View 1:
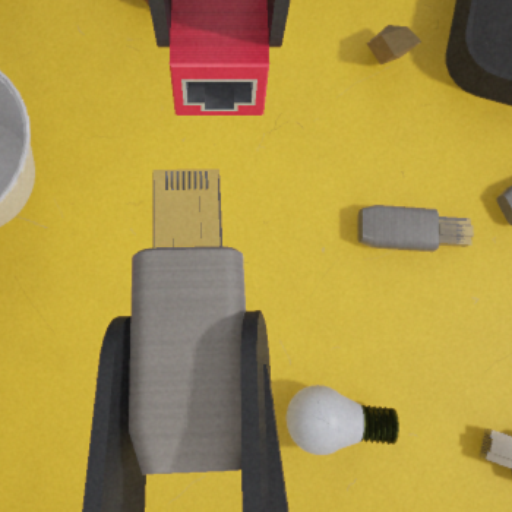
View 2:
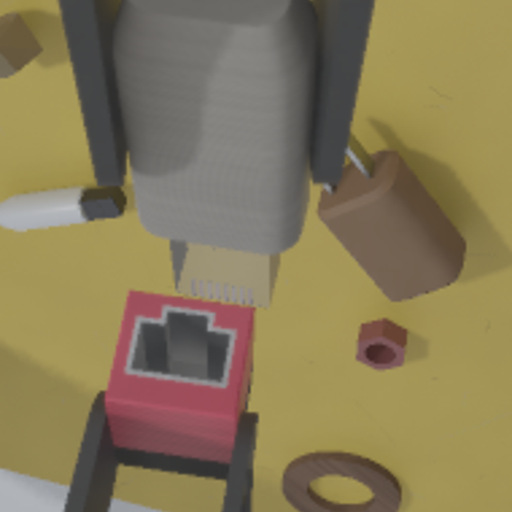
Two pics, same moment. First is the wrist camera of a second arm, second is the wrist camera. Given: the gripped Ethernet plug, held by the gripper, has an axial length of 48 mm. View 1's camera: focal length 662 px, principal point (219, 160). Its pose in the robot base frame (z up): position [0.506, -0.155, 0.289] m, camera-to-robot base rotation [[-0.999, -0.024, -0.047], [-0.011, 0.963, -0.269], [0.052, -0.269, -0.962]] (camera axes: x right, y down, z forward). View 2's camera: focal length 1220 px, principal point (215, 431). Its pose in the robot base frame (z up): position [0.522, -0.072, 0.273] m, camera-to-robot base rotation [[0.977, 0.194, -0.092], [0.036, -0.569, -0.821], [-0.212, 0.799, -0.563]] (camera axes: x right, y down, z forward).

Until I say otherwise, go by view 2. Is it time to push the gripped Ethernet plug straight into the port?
No. Swing the gripped Ethernet plug's rear end 2° towards the camera, pivoting on its leading end. Twist it 3° counterclockwise, as seen from its rear end. Shift the gripped Ethernet plug 6.4 mm left and 1.5 mm towards the camera. Then slide it straight in.

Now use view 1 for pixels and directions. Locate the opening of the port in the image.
(219, 92)

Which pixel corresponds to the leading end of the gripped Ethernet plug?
(186, 176)

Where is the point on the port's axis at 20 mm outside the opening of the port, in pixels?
(219, 189)

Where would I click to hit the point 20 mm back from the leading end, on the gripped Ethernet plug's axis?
(188, 286)

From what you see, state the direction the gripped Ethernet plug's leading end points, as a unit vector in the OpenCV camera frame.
[-0.04, -0.90, 0.43]

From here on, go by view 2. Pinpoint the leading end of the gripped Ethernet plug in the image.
(228, 279)

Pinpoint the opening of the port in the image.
(181, 351)

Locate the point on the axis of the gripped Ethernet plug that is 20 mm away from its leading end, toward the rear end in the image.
(222, 178)

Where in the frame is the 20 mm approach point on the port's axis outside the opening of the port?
(175, 275)

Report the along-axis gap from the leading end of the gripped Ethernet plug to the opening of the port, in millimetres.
16.1

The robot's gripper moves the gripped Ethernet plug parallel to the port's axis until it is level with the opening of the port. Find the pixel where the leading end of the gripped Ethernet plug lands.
(228, 339)

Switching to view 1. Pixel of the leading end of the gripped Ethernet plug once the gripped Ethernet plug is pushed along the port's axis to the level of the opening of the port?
(188, 100)
